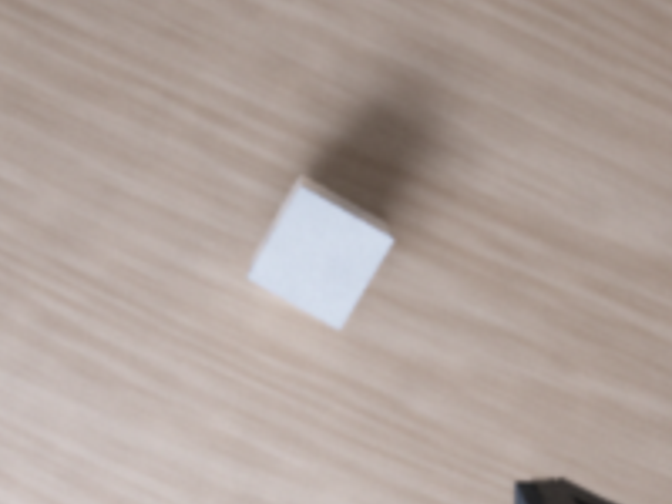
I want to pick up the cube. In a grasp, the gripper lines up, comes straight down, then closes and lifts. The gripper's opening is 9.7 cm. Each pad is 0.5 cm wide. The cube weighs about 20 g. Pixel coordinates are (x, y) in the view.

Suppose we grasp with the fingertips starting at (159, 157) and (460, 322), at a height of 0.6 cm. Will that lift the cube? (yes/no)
yes
